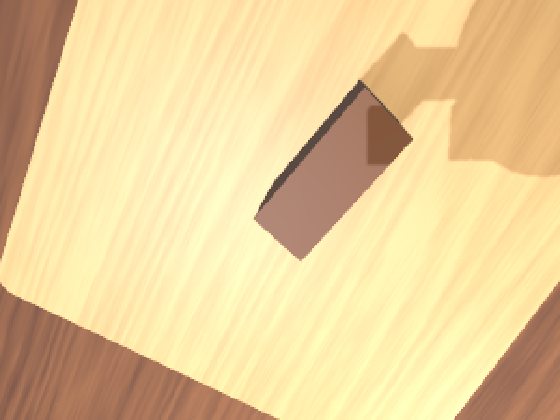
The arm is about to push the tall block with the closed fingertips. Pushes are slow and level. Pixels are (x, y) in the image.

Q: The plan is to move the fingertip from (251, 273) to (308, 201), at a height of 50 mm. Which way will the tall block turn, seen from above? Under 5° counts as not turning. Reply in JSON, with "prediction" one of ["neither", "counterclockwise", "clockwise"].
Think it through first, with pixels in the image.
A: In the image, it goes mostly up.
The center of mass is at (332, 164). Projected to the push's height, it's at (331, 170).
The push's line passes through the center of mass.
Pushing up, through the center of mass, slides it with almost no turn.
Answer: {"prediction": "neither"}
